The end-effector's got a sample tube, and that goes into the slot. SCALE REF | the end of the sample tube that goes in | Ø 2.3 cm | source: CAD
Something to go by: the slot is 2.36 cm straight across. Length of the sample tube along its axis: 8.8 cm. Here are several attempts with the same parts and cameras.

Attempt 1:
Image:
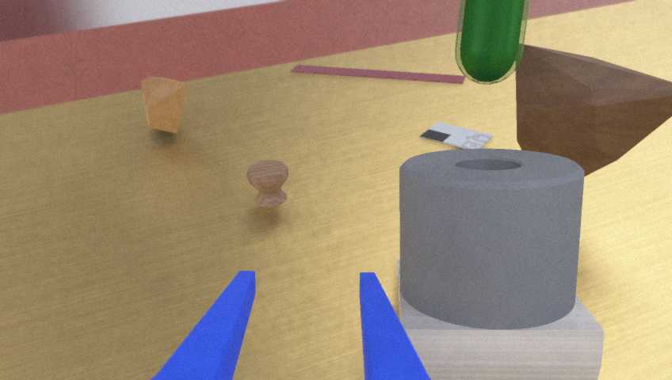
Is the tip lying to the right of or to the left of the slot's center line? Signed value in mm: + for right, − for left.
-2.1
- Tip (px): (484, 83)
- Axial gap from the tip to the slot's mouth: 28.7 mm

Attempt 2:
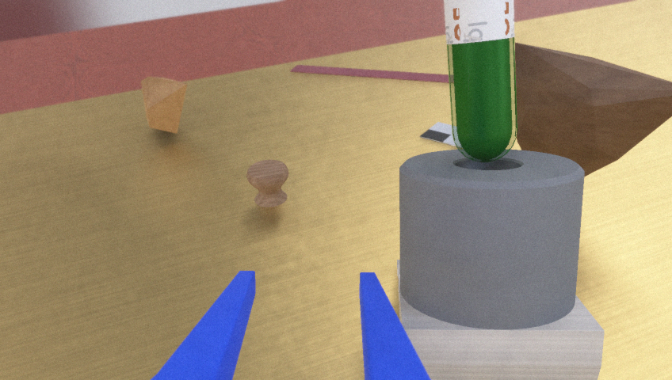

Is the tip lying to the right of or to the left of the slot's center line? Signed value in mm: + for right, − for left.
-0.7

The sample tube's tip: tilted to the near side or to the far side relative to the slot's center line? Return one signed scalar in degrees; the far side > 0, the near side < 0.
2
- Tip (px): (485, 161)
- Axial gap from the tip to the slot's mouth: 0.3 mm

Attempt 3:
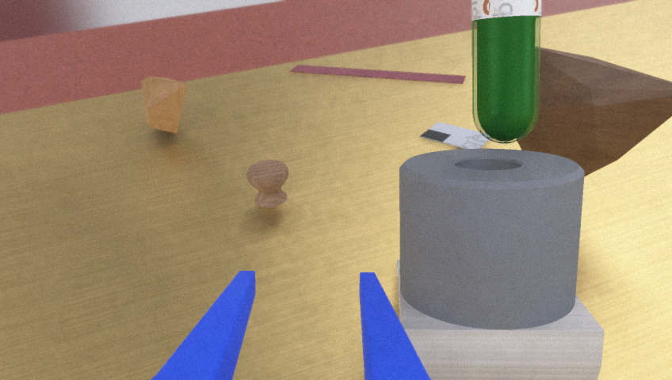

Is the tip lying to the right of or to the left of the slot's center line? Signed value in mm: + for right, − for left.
5.8

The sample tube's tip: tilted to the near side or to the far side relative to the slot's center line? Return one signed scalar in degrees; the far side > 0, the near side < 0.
-1
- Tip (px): (504, 142)
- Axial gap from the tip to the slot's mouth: 7.3 mm

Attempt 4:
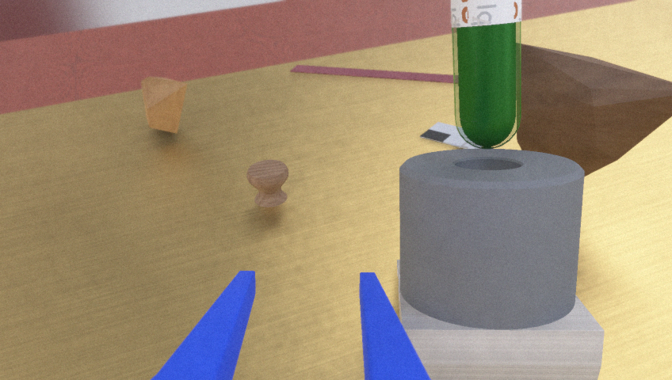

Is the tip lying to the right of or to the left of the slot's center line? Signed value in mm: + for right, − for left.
-0.1

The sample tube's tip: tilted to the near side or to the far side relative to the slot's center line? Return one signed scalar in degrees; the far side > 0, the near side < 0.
3
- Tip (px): (487, 147)
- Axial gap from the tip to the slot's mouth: 5.7 mm

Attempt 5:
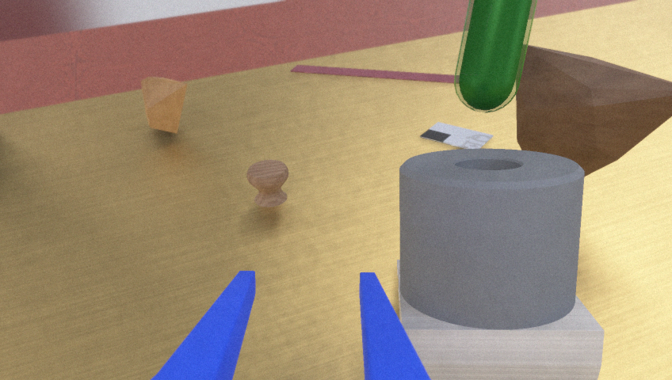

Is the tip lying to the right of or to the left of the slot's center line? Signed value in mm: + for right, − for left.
-3.2

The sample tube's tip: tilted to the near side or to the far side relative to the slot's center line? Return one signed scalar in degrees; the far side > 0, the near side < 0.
-7
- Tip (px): (480, 111)
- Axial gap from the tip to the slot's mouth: 18.6 mm

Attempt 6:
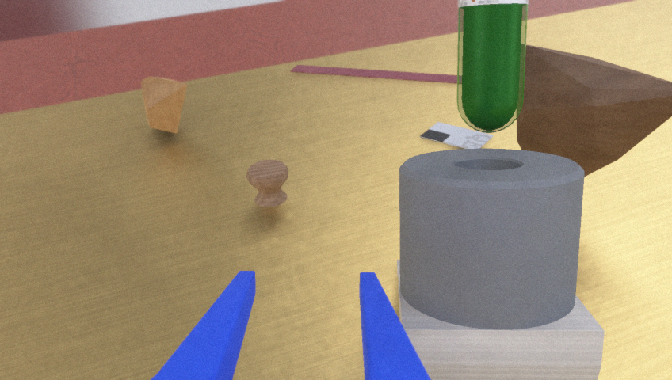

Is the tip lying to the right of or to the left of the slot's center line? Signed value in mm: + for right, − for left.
0.0

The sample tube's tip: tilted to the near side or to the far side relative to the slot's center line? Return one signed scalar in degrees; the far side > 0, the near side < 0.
0
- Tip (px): (488, 131)
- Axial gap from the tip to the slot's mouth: 11.5 mm
